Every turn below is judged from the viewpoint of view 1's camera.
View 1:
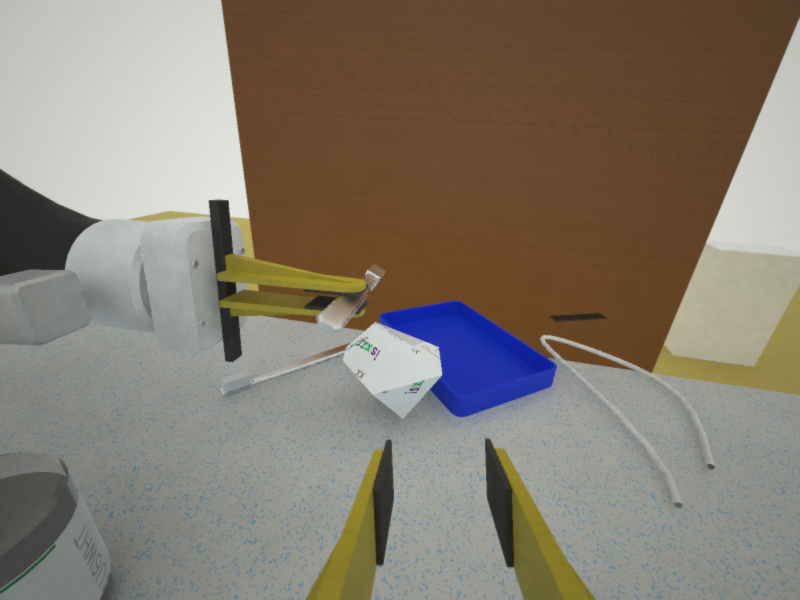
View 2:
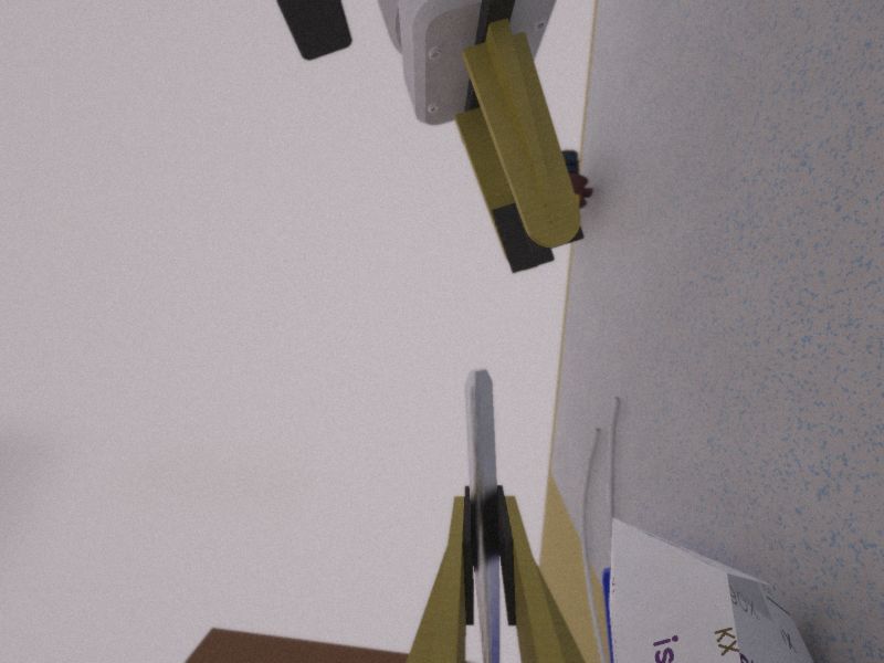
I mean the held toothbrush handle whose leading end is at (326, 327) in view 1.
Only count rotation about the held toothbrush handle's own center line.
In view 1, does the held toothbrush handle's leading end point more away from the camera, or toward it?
Toward
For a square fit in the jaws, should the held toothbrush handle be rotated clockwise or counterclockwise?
Counterclockwise
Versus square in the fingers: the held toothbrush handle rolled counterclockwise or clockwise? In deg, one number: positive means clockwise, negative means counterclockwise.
26
